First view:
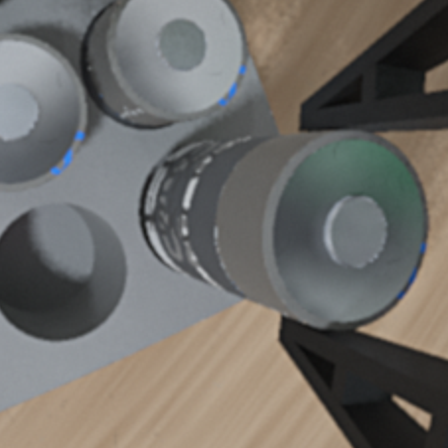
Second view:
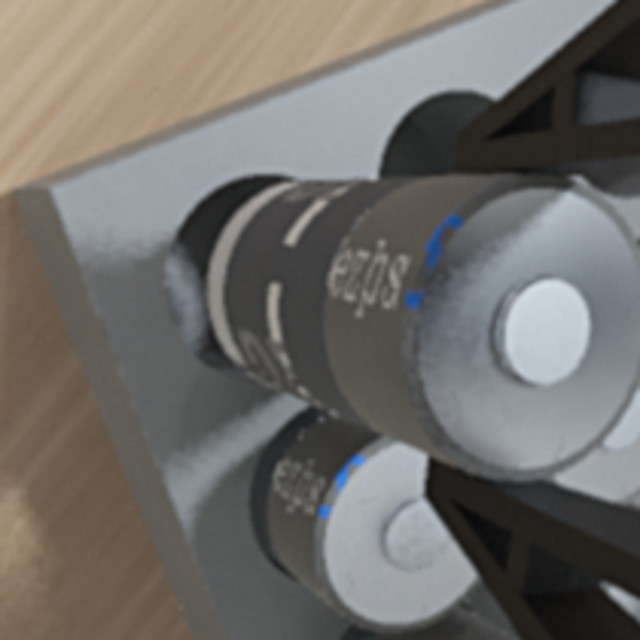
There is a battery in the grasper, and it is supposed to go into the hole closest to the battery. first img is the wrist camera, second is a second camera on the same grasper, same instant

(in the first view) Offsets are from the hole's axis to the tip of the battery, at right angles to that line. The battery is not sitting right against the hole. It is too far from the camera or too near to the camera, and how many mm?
Too near to the camera, by 2 mm.
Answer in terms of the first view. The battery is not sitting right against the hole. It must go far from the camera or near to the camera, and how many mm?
Far from the camera, by 2 mm.
